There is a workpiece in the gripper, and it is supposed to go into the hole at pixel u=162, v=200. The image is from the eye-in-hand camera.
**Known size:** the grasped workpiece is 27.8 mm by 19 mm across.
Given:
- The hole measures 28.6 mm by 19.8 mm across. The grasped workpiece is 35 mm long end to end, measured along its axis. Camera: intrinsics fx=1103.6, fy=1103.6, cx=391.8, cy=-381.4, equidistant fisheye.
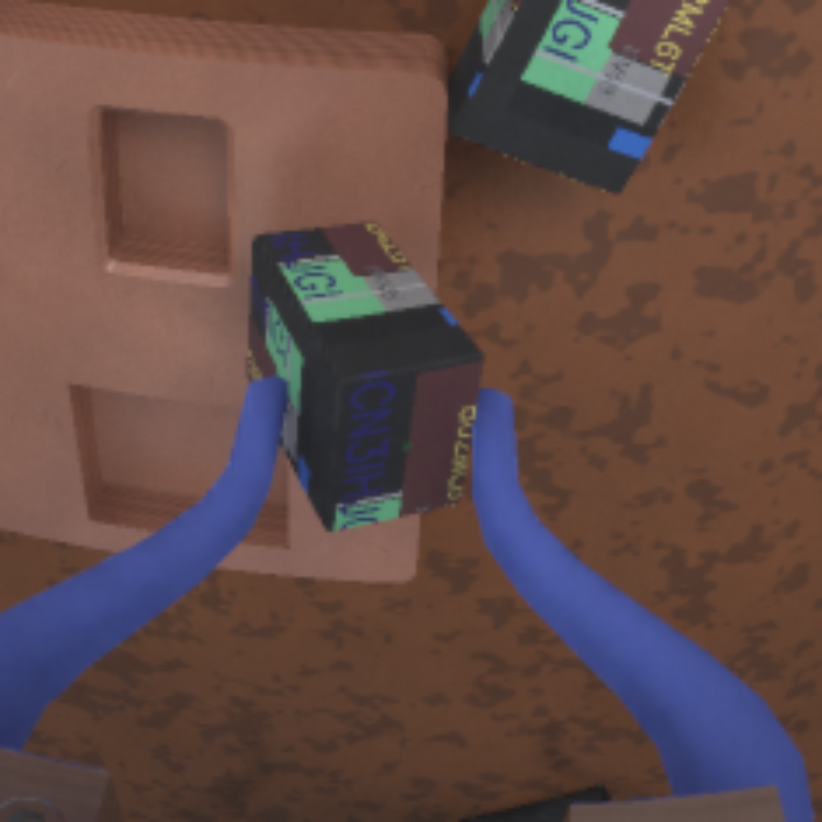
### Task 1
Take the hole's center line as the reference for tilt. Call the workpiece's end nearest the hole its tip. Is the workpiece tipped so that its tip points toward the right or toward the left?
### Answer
Its tip points toward the left.
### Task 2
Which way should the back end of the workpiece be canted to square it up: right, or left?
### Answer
It should be canted left.
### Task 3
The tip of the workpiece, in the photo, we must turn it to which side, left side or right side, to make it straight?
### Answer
right
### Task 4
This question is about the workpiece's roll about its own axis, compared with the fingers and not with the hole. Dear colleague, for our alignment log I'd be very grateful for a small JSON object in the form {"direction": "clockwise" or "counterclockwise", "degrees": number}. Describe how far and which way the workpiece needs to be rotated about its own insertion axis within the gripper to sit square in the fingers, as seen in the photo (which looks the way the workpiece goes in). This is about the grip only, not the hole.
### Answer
{"direction": "counterclockwise", "degrees": 3.1}
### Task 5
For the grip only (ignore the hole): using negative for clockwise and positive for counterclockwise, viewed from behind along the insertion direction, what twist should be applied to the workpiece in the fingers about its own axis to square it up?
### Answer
3.1°
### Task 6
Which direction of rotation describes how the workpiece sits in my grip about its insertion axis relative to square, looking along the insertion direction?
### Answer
Clockwise
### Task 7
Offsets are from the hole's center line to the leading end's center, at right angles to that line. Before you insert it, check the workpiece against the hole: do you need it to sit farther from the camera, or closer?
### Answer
Closer
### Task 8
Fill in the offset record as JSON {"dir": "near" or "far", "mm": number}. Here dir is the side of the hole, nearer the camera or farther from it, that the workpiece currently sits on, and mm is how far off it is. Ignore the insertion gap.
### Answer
{"dir": "far", "mm": 4.2}
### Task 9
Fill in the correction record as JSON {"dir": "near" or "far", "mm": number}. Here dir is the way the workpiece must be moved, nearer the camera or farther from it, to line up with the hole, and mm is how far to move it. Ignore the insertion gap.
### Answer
{"dir": "near", "mm": 4.2}
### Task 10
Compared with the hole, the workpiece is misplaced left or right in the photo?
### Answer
Right
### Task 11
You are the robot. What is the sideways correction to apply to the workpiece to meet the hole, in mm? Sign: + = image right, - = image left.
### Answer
-25.7 mm
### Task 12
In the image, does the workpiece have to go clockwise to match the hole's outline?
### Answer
No.
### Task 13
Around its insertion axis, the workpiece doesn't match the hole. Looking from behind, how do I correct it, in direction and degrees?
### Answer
Counter-clockwise by 3.2°
